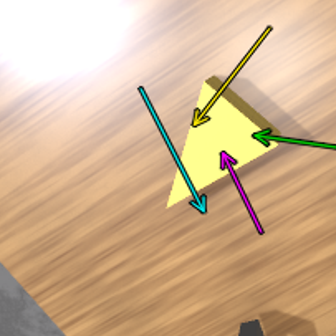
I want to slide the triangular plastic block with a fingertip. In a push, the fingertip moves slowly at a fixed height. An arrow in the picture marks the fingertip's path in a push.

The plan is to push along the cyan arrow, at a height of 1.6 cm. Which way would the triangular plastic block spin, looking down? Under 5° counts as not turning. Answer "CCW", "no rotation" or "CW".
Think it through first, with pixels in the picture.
The push goes from (140, 88) to (203, 211).
In the picture, it goes mostly down.
The center of mass is at (220, 139).
The push's line passes left of the center of mass.
Pushing down, left of the center of mass, turns it counterclockwise.
Answer: CCW
